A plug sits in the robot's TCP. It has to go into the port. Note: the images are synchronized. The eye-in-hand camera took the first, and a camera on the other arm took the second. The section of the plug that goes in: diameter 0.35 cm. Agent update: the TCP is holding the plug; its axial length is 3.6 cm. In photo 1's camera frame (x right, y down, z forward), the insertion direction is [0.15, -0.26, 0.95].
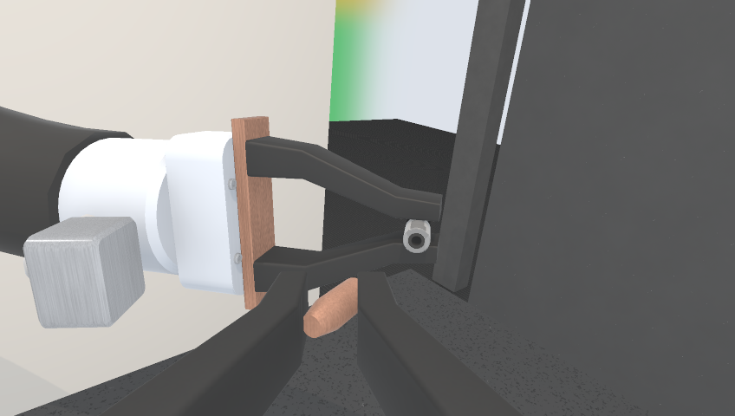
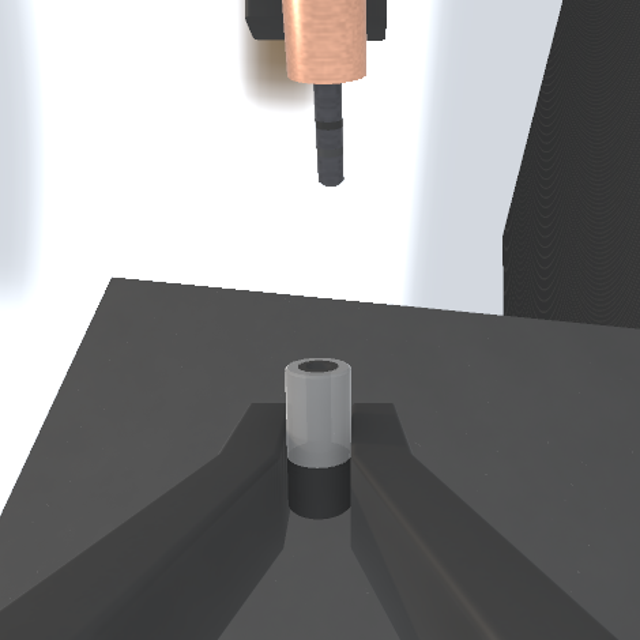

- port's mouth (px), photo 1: (416, 240)
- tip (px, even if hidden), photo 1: (377, 276)
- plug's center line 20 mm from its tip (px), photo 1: (344, 301)
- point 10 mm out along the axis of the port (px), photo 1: (415, 250)
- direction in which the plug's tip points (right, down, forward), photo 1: [0.49, -0.21, 0.84]
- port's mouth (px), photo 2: (318, 366)
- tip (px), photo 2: (331, 183)
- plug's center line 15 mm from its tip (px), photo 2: (326, 65)
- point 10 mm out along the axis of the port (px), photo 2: (317, 305)
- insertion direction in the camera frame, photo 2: [0.00, 0.98, 0.21]
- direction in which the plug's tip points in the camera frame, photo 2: [0.01, 0.84, 0.54]
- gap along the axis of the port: 28.8 mm
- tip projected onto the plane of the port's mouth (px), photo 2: (333, 389)
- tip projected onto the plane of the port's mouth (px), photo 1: (387, 245)
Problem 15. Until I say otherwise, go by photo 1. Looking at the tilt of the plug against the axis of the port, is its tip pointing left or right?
right
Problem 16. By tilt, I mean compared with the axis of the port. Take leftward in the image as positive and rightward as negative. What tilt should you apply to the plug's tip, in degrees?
21°
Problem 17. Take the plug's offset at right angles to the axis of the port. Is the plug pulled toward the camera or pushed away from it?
pushed
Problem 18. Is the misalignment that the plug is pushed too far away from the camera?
Yes
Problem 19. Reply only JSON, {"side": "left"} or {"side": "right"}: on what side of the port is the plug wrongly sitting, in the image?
{"side": "left"}
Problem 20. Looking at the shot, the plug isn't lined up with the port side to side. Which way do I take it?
Right
